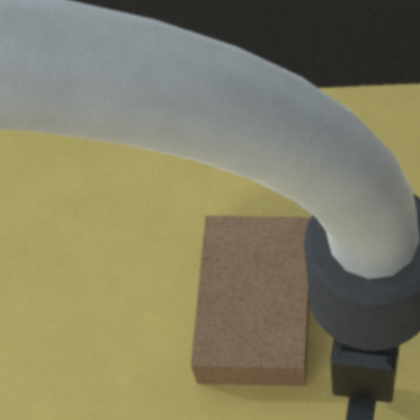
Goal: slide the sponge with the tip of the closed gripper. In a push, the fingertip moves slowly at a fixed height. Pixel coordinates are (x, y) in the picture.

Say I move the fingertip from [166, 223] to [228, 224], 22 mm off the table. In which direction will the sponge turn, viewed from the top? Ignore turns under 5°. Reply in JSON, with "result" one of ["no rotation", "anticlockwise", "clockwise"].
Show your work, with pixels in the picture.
In the picture, it goes mostly right.
The center of mass is at [254, 299]. Projected to the push's height, it's at [253, 294].
The push's line passes above the center of mass.
Pushing right, above the center of mass, turns it clockwise.
Answer: {"result": "clockwise"}
